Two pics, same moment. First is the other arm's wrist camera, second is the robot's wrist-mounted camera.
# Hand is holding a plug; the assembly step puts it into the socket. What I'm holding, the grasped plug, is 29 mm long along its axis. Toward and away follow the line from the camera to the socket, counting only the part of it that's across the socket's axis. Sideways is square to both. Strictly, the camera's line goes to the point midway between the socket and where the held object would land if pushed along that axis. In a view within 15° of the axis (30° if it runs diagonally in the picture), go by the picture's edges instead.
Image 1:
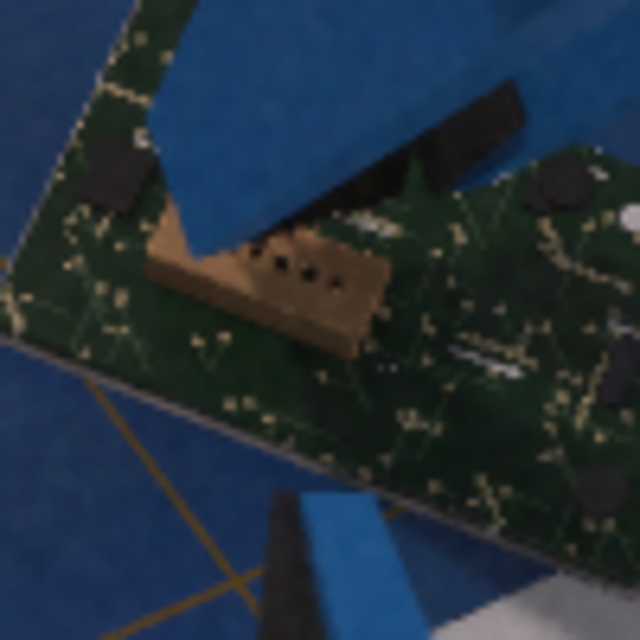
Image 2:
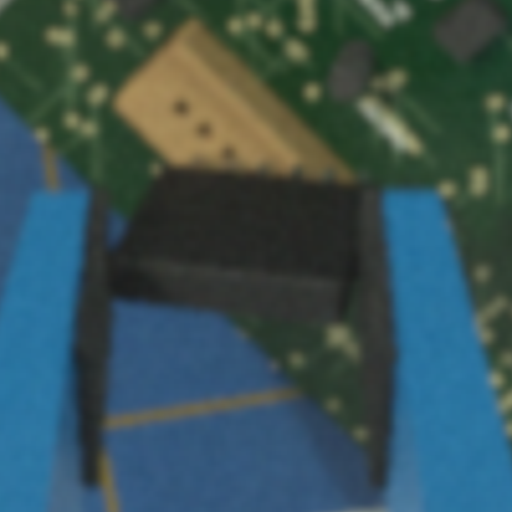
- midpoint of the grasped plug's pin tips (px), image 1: (303, 230)
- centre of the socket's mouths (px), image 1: (269, 257)
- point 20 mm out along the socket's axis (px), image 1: (281, 186)
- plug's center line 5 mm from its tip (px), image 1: (306, 212)
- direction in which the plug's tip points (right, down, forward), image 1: [0.05, 0.29, 0.96]
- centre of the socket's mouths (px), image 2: (240, 167)
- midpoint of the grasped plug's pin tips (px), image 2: (280, 168)
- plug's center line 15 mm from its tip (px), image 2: (252, 228)
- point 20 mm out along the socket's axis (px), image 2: (199, 247)
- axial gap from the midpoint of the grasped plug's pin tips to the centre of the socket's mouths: 2.0 mm
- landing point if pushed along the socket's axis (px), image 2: (284, 160)
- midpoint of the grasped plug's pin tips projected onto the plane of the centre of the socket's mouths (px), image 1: (301, 236)

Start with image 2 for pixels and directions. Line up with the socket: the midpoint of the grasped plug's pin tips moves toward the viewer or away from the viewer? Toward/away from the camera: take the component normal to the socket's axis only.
away

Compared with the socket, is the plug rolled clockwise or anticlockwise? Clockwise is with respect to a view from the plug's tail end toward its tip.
anticlockwise

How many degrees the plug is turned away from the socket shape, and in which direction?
43° counterclockwise

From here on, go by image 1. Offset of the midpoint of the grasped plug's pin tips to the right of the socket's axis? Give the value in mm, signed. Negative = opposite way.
+3.4
